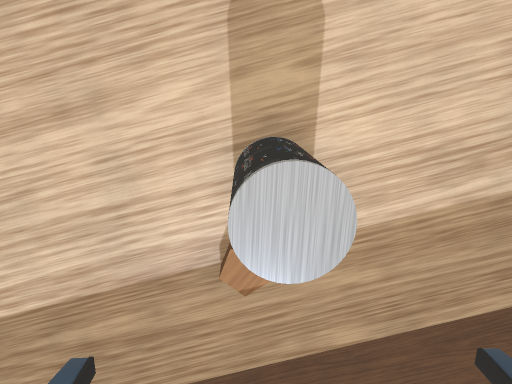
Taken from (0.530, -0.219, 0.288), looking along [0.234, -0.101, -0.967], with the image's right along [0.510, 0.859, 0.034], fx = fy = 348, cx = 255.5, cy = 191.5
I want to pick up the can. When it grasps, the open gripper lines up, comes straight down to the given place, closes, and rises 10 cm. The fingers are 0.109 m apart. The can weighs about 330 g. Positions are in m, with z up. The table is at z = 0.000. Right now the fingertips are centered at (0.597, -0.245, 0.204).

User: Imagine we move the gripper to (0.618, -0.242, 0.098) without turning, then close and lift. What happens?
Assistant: It slips out as the fingers close.
